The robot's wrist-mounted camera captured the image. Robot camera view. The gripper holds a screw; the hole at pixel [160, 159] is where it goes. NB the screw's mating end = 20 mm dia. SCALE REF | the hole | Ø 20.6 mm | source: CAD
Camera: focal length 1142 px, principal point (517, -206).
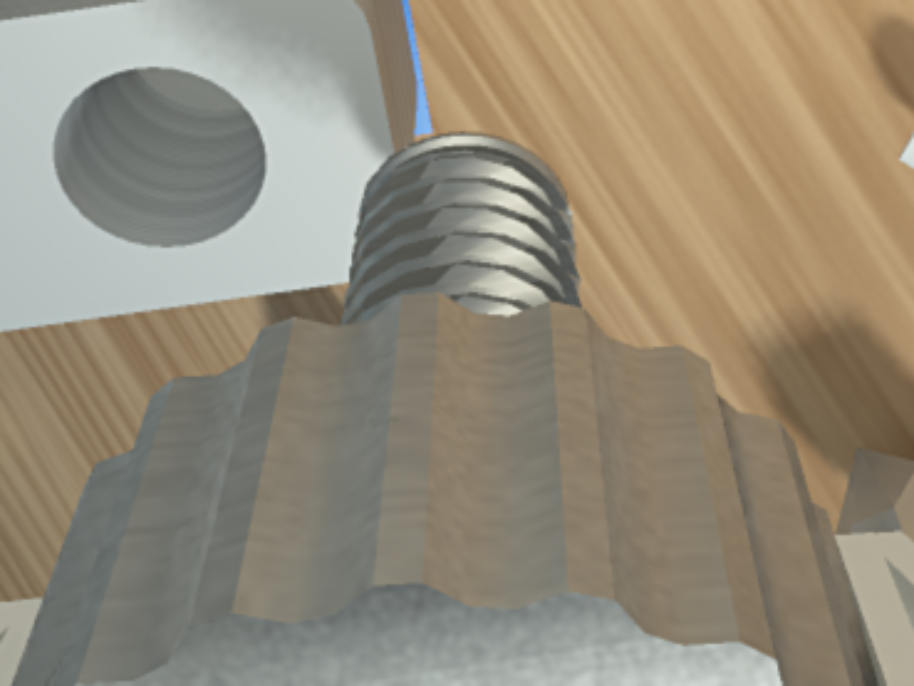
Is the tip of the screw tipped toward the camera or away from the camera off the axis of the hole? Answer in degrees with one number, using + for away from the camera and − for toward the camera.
-3
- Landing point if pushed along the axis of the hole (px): (465, 156)
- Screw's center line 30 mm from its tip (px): (456, 524)
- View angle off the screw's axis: 40°
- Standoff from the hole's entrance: 9.0 mm
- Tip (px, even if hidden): (465, 216)
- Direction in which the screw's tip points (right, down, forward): [-0.02, -0.34, 0.94]
